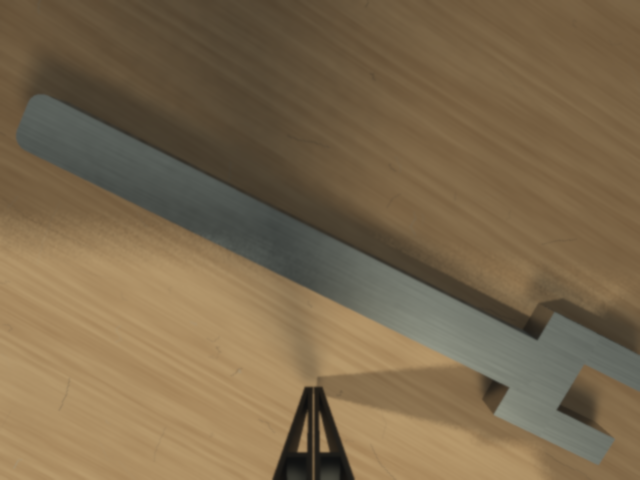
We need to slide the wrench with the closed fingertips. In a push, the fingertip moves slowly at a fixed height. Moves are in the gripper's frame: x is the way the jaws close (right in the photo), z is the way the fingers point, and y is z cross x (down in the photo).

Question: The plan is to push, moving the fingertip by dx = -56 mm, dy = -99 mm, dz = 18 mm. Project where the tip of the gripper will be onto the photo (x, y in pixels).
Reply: (113, 54)

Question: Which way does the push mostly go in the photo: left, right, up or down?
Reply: up

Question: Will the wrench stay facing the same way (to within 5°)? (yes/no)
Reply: no
